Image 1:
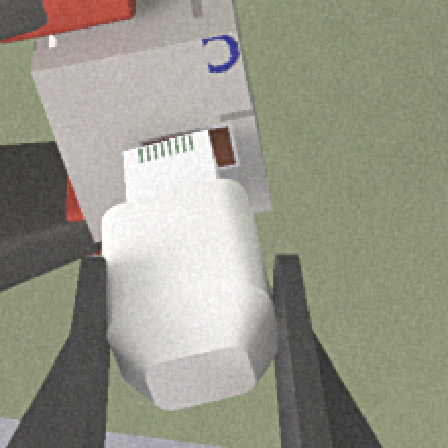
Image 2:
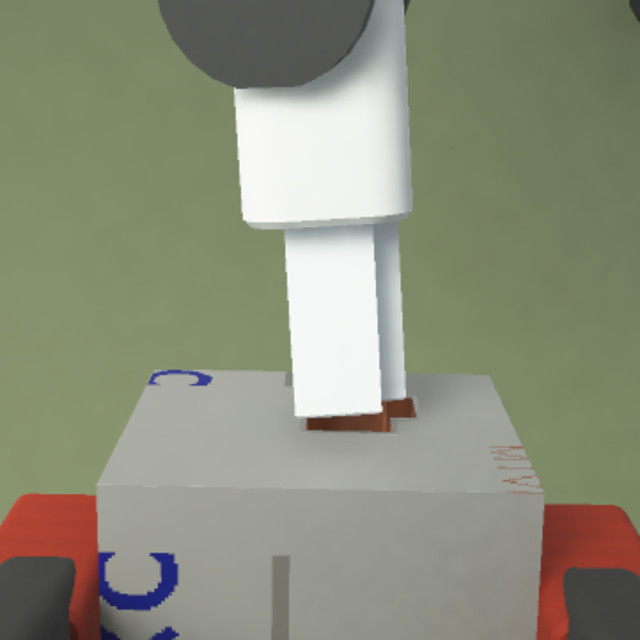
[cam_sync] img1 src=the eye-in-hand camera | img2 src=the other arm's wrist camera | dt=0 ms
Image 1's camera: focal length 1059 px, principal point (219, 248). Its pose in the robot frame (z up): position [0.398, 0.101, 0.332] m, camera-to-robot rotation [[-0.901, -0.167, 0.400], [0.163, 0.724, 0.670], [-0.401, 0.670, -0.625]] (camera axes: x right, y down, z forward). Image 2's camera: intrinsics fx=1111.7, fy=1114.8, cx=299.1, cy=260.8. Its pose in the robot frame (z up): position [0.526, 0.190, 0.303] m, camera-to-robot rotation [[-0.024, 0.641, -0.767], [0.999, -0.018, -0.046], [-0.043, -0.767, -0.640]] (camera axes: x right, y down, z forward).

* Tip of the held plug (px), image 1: (171, 159)
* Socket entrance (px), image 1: (190, 153)
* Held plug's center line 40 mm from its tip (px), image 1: (199, 371)
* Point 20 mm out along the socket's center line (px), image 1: (199, 254)
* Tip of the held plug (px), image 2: (335, 396)
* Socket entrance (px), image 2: (347, 406)
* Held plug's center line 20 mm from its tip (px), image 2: (321, 149)
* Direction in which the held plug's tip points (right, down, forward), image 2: [0.06, 0.99, 0.15]
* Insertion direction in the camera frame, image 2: [-0.01, 0.98, 0.20]
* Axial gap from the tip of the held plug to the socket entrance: 1.8 mm
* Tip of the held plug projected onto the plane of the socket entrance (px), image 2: (335, 416)
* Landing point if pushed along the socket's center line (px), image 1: (170, 150)
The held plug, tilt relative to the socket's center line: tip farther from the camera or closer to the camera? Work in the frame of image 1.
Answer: Farther
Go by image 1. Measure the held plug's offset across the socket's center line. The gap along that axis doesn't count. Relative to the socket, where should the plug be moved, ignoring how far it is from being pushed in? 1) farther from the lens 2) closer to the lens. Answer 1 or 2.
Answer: 1
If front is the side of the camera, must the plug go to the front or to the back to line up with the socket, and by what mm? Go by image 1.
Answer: To the back, 0.7 mm.
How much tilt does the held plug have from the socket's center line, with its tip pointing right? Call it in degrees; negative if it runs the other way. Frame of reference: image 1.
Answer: -2
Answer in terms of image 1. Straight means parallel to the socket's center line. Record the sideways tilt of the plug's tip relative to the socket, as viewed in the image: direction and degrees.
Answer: Left, 2°
